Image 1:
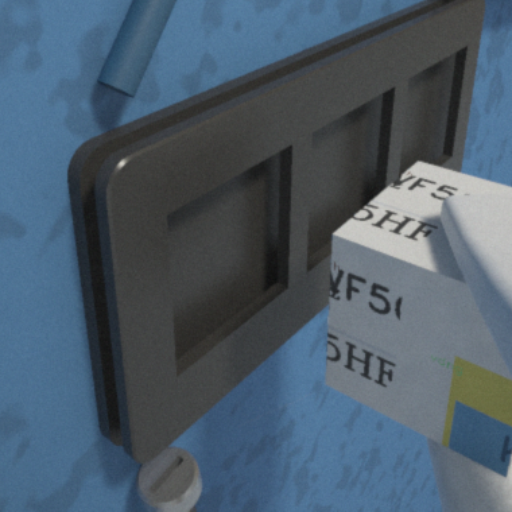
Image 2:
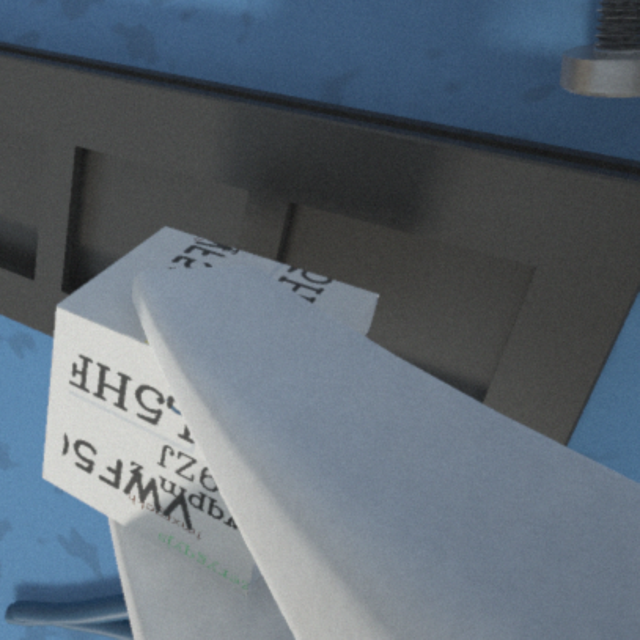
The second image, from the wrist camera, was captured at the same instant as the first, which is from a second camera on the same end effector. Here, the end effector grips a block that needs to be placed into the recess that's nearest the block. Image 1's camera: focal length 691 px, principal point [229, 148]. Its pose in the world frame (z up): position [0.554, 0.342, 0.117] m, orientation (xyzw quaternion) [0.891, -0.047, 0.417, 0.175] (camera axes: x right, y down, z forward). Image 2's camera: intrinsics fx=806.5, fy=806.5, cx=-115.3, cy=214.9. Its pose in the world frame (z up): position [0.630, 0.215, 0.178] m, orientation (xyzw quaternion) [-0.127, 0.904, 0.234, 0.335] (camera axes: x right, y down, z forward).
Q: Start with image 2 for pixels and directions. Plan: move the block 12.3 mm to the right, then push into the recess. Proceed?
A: Not yet. Tilt the block's rear end 2° to the right, pivoting on its leading end. Then make that move, and guide it straight in.
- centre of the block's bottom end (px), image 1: [372, 268]
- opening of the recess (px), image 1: [236, 256]
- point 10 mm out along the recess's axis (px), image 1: [284, 279]
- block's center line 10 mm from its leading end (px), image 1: [430, 291]
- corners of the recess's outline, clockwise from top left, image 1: [166, 214], [292, 144], [288, 287], [176, 377]
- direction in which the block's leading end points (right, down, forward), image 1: [-0.78, -0.25, 0.57]
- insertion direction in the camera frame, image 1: [-0.76, -0.27, 0.59]
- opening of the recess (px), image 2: [375, 322]
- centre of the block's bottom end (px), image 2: [245, 343]
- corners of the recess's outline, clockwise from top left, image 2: [289, 201], [536, 266], [464, 448], [251, 365]
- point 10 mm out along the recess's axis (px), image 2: [356, 352]
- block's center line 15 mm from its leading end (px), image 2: [199, 393]
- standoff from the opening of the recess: 18.8 mm
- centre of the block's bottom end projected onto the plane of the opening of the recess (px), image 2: [289, 290]
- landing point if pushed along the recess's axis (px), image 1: [280, 229]
